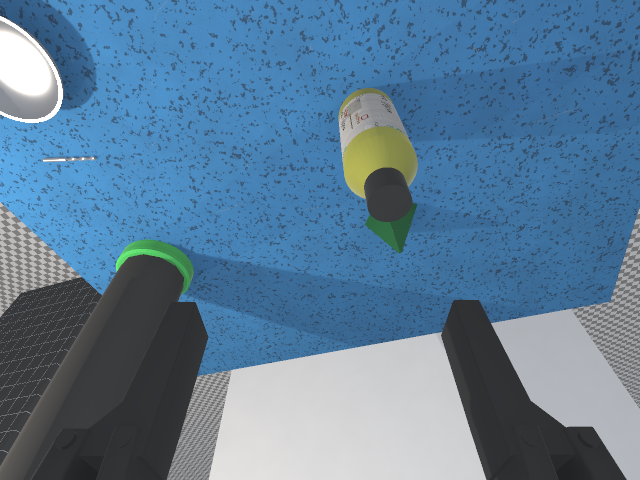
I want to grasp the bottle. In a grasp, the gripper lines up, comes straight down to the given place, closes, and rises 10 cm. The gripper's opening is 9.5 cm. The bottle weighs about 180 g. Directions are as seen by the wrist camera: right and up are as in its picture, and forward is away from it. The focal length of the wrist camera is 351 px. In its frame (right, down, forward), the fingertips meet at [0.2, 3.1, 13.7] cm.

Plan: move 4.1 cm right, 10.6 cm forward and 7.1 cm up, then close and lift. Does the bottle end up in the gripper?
Yes

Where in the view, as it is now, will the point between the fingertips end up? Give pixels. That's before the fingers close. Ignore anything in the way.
[381, 181]

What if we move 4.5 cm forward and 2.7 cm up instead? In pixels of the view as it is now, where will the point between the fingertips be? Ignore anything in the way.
[323, 248]

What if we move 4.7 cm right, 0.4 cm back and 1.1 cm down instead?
[449, 353]

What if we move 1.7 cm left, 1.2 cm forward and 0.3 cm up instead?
[284, 306]

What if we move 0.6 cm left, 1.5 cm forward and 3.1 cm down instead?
[310, 383]

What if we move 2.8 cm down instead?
[324, 392]

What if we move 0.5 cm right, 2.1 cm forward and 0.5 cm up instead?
[335, 298]

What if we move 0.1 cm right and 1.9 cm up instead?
[325, 270]
